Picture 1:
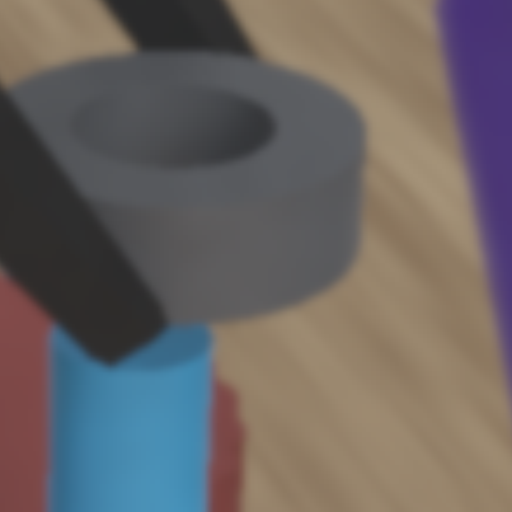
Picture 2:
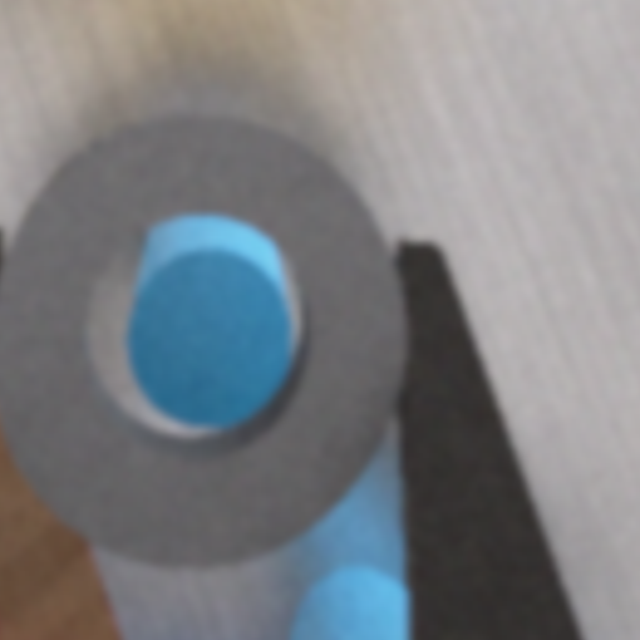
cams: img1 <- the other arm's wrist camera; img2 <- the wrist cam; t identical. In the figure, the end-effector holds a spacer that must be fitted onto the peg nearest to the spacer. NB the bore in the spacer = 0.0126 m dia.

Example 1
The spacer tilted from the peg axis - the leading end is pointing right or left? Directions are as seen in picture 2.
Left

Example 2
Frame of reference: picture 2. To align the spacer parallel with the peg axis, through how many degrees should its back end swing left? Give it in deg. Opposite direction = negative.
+2

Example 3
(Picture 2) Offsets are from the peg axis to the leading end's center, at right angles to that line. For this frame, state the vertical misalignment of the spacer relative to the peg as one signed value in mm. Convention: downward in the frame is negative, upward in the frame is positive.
+2 mm

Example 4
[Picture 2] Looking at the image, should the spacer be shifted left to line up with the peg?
No

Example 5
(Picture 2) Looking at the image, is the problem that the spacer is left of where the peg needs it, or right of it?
It's left of it.
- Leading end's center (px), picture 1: [169, 240]
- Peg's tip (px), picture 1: [131, 335]
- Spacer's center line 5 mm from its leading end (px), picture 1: [171, 167]
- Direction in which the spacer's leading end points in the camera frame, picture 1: [0.03, 0.88, 0.47]
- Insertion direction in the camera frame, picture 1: [0.02, 0.90, 0.44]
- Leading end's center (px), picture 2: [194, 317]
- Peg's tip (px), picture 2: [209, 338]
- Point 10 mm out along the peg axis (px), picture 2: [209, 363]
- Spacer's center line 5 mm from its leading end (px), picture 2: [196, 329]
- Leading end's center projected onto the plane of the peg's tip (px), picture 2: [194, 303]
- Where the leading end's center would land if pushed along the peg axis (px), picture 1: [166, 334]

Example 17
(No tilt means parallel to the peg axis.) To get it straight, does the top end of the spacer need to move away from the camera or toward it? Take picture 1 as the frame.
Away
